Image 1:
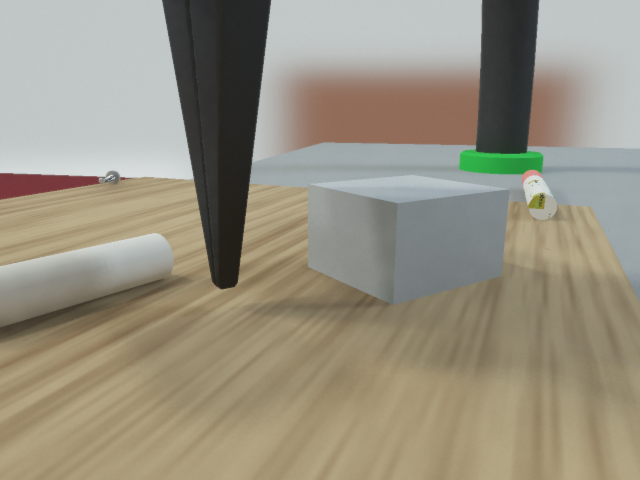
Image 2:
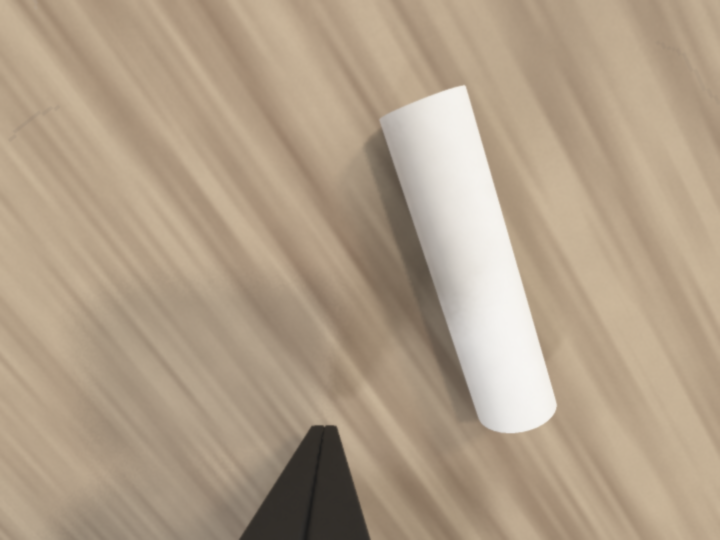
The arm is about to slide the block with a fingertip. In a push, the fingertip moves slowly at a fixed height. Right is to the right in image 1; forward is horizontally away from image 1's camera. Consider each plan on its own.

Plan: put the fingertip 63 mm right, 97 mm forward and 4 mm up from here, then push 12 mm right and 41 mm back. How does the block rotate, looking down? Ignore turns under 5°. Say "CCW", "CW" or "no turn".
CW

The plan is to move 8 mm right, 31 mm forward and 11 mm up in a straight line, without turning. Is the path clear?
Yes

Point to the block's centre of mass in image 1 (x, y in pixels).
[404, 229]

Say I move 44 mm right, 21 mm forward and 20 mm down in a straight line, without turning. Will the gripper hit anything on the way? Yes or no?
Yes

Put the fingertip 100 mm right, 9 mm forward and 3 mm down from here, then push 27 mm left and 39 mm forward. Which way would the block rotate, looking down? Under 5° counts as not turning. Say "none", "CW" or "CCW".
CCW

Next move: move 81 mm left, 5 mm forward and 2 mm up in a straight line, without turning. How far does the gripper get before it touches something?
About 39 mm

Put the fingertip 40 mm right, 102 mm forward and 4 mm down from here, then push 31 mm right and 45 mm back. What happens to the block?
It slides, and turns clockwise by about 20° (seen from above).

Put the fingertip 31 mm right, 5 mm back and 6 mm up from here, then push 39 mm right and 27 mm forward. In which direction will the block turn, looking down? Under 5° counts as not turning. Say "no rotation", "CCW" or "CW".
CCW

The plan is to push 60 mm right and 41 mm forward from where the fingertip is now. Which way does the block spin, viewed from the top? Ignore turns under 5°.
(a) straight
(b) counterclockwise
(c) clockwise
a

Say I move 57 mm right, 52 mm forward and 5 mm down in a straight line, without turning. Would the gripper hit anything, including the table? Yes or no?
Yes
